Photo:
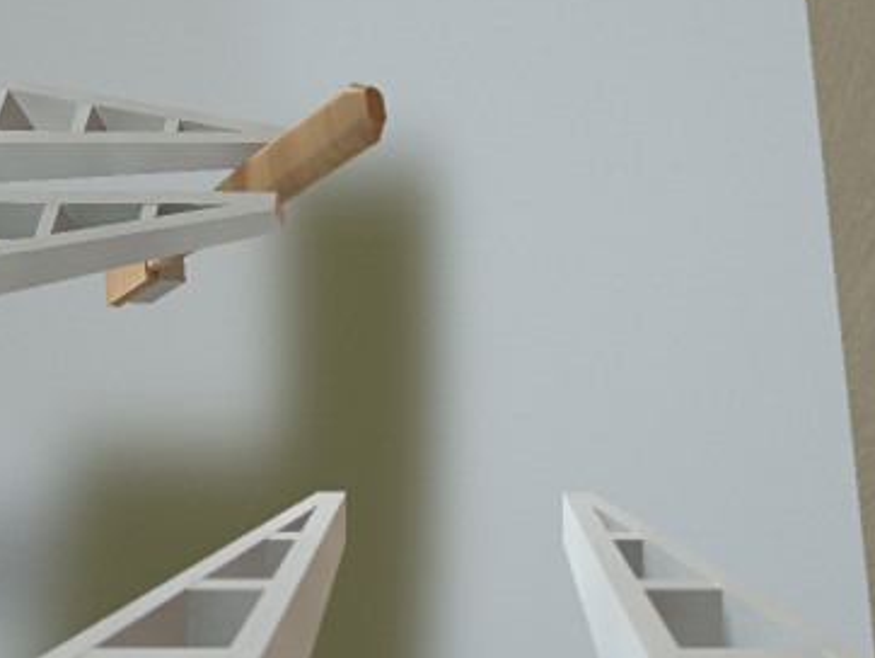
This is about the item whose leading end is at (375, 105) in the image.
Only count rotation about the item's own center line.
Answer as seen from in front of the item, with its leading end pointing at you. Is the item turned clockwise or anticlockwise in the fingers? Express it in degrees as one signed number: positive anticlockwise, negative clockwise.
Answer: 20

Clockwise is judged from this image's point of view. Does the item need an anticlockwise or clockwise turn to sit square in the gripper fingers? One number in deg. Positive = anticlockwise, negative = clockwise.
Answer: -20

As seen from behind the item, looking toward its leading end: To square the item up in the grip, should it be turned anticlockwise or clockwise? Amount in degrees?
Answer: anticlockwise, 20°

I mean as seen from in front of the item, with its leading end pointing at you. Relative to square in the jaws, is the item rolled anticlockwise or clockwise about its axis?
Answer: anticlockwise
